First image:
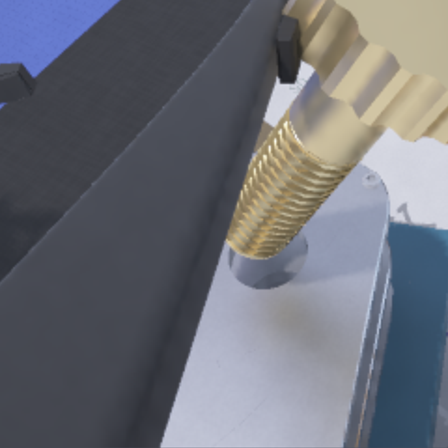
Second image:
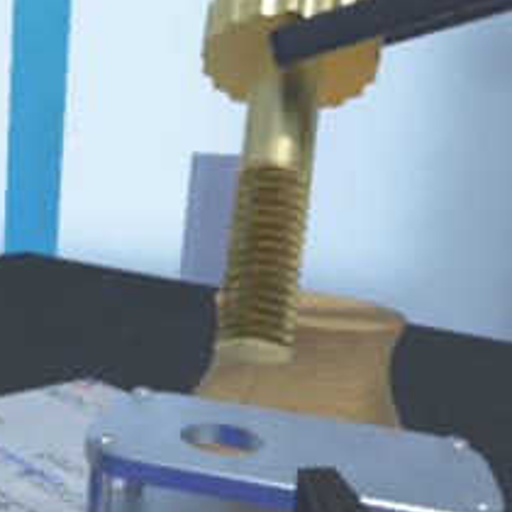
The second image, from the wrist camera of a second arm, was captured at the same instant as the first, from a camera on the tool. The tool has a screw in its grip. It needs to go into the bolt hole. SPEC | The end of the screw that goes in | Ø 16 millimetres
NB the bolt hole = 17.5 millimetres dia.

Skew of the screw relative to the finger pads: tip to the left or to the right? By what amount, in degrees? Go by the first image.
left, 28 degrees

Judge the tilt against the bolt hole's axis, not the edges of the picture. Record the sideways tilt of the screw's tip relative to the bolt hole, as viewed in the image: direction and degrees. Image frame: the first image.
Left, 26°

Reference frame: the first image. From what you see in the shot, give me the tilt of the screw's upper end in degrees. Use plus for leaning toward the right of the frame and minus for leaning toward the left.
26°

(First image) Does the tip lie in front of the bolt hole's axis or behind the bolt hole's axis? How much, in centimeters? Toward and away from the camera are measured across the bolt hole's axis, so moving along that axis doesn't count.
in front, 0.4 cm

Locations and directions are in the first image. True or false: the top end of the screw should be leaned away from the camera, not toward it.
True

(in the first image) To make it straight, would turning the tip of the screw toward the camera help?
Yes
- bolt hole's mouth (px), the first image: (268, 252)
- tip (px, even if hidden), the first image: (254, 223)
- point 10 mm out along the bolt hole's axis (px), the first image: (262, 228)
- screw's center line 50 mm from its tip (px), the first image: (361, 87)
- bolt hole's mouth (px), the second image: (221, 438)
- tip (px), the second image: (252, 354)
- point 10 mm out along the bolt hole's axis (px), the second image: (226, 392)
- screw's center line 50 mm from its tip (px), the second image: (280, 128)
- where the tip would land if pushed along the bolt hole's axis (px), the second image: (240, 440)
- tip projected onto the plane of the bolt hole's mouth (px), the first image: (266, 269)

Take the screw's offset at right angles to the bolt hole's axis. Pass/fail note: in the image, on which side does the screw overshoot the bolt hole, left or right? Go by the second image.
Right

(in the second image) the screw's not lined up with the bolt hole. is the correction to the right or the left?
to the left
